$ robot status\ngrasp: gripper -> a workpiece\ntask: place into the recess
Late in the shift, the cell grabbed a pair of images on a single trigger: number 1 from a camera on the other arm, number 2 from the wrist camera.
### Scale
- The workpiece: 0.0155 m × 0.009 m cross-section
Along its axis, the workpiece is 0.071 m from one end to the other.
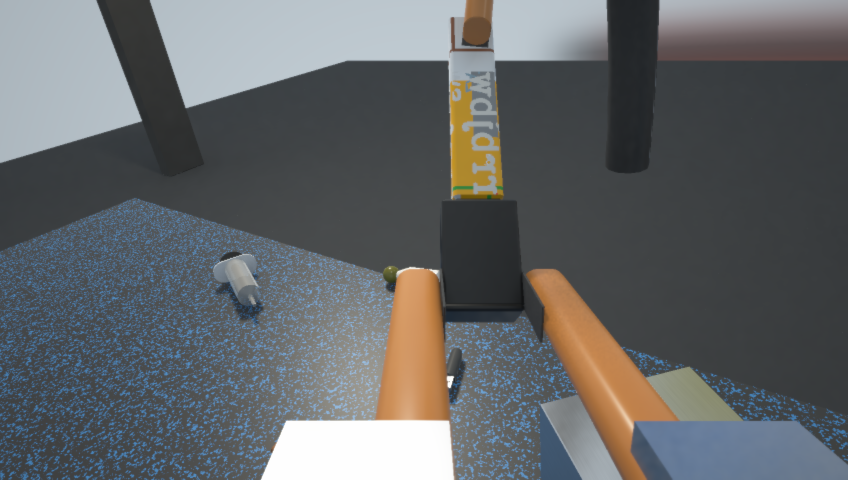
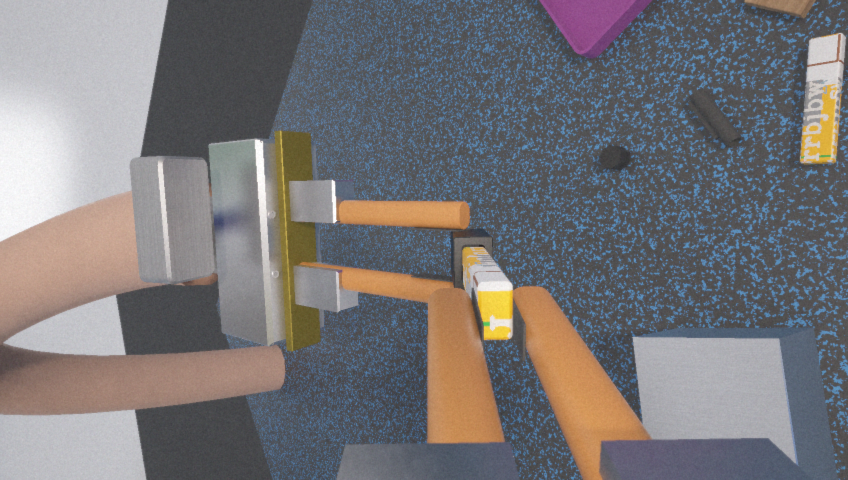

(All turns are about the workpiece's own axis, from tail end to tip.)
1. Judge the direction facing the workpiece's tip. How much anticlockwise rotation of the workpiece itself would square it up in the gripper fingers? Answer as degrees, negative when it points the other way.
0
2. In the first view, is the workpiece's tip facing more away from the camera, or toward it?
Toward
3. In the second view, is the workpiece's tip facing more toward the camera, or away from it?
Away
